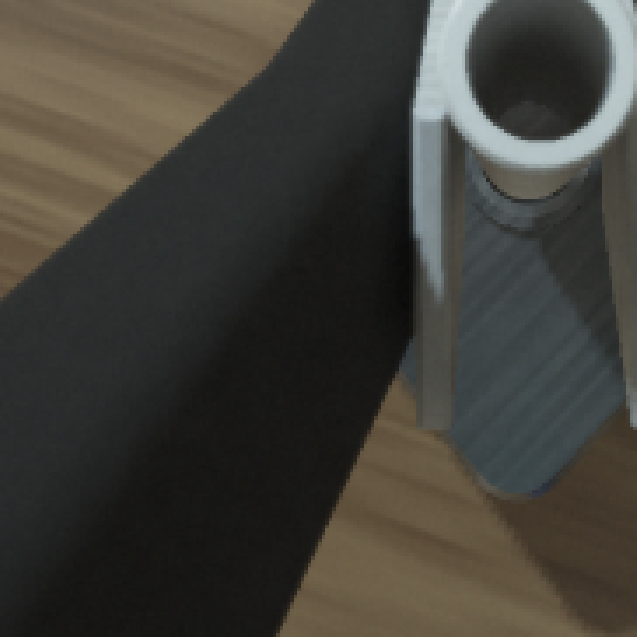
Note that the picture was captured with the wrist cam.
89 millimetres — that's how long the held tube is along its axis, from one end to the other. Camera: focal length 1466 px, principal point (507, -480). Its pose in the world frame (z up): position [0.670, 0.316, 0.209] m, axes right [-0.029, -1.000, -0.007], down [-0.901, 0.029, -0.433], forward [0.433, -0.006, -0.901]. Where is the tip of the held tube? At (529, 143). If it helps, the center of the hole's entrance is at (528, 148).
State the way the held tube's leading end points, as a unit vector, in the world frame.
[0.00, 0.00, -1.00]

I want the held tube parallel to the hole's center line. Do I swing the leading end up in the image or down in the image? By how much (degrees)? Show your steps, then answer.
Leading end at (529, 143)
50 mm back along its center line: (533, 111)
If it were straight, that would be at (533, 111)
The difference has a component of 0.4 px down in the image
At about 13.81 px/mm, that's 0.4 / 13.81 = 0.0 mm
Its upper end leans asin(0.0 / 50) = 0° that way
=> 0°

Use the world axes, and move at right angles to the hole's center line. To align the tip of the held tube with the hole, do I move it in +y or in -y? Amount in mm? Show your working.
Move right ≈ 0.0 mm, along [-0.03, -1.00, 0.00]
Move down in the image ≈ 0.0 mm, along [-1.00, 0.03, 0.00]
y: 0.0 × -1.0 + 0.0 × 0.03 = 0.0 mm
=> 0.0 mm

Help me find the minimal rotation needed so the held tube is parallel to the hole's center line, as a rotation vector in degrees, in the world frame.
[0, 0, 0]

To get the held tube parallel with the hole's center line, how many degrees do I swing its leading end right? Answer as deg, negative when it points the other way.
0

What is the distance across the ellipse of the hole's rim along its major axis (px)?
112 px

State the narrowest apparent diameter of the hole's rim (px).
102 px

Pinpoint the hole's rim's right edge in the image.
(580, 148)

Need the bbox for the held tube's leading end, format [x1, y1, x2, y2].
[478, 88, 580, 199]

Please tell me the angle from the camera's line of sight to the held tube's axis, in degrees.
3°

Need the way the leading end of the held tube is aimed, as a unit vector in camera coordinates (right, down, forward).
[0.01, 0.43, 0.90]

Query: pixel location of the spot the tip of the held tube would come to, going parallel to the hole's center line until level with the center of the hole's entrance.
(528, 148)

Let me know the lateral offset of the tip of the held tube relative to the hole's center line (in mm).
0.0 mm
